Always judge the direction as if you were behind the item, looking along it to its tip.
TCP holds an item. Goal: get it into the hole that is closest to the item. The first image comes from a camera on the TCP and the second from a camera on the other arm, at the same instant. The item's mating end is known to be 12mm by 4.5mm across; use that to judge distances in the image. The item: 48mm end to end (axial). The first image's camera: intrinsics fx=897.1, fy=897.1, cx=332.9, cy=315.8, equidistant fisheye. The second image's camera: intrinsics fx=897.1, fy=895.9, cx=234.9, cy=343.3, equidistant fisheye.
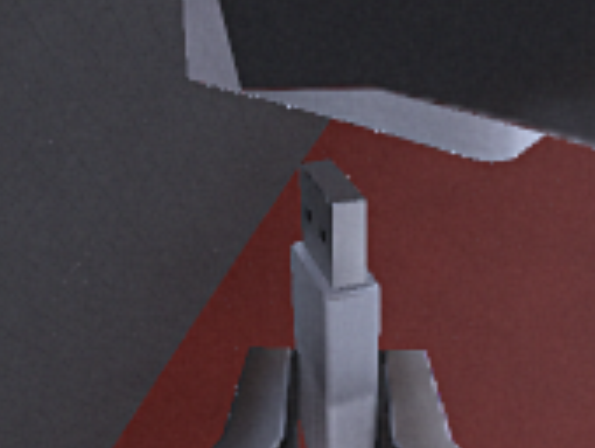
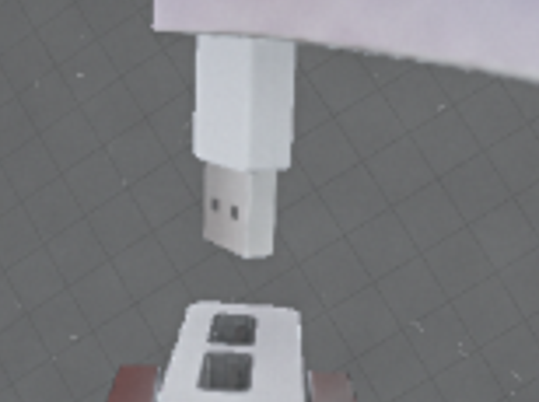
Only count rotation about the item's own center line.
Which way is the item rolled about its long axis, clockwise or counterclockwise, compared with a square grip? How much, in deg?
clockwise, 21°
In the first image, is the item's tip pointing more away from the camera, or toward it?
toward
